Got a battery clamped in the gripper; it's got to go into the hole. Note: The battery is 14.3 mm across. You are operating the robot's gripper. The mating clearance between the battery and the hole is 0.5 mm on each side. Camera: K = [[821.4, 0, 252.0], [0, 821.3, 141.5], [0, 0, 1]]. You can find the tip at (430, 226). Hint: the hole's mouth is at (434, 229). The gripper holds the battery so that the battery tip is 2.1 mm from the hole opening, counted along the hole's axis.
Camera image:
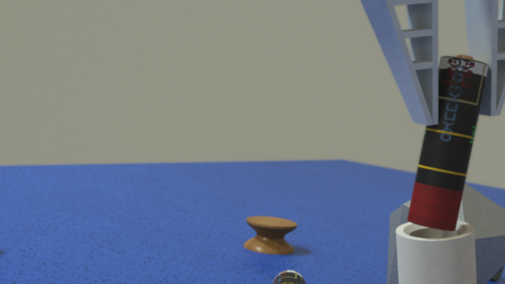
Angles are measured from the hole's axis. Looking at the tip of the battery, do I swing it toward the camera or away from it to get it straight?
Away
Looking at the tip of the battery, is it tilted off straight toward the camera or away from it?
Toward
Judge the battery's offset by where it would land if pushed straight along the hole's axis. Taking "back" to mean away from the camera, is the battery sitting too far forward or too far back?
too far forward
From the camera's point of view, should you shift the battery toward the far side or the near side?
The far side
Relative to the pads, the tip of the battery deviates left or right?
Left
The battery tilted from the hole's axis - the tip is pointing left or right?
Left
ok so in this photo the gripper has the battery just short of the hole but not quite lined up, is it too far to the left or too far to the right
too far to the left
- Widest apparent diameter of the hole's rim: 52 px
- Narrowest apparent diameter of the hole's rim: 14 px
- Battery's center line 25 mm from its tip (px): (447, 143)
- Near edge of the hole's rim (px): (435, 236)
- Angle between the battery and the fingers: 18°
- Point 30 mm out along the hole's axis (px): (429, 131)
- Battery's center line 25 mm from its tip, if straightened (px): (426, 143)
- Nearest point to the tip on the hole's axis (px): (434, 222)
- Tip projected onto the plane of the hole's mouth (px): (431, 232)
